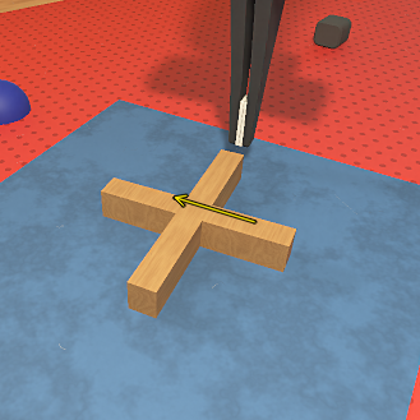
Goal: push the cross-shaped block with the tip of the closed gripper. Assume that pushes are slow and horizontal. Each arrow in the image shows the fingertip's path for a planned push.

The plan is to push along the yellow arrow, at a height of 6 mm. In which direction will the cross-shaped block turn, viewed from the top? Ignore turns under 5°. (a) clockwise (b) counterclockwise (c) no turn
b
